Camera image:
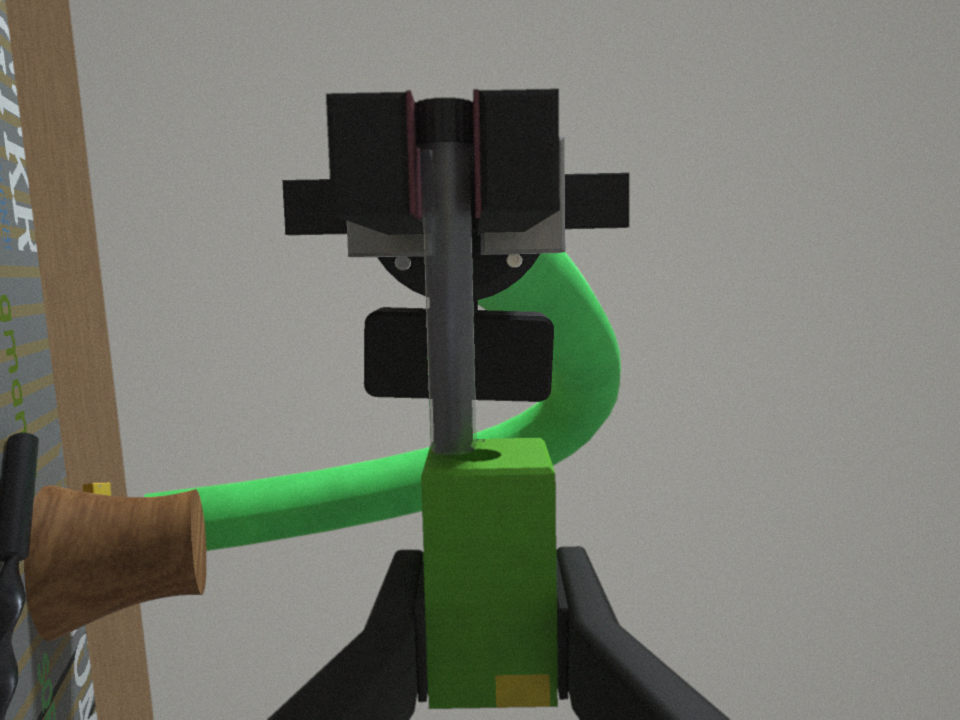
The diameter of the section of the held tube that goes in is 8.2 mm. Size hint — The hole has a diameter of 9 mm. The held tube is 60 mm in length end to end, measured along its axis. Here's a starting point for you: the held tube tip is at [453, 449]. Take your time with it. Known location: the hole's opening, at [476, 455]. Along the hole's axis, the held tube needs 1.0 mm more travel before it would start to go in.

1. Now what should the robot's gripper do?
Move the held tube 4.0 mm to the right. Then push it straight in.
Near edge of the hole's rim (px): [476, 461]
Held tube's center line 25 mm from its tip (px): [449, 309]
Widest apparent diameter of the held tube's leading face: 41 px
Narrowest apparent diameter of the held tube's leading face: 10 px
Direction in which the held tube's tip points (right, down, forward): [0.02, 0.99, 0.13]
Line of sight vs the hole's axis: 75.2°
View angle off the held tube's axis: 75.7°
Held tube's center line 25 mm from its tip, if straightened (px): [449, 309]
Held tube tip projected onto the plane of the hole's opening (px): [453, 455]
